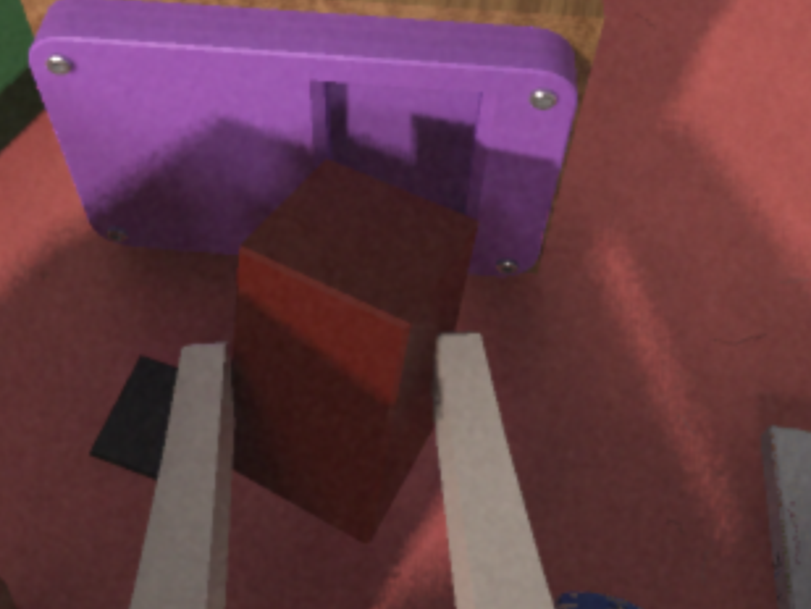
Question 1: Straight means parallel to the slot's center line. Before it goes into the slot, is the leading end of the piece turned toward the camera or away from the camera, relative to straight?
away
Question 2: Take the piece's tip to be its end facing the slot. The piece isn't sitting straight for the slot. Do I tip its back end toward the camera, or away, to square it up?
Away
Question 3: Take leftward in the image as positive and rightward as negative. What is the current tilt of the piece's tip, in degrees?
-23°
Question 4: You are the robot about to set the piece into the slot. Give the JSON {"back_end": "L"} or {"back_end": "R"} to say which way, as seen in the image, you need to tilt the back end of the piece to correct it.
{"back_end": "R"}
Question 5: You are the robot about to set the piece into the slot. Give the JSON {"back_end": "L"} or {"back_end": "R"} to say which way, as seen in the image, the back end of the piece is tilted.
{"back_end": "L"}
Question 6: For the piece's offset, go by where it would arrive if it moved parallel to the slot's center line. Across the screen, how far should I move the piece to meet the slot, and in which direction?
0.7 mm to the right
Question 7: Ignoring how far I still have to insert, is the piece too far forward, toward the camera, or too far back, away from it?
It's too far forward.
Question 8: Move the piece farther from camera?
Yes
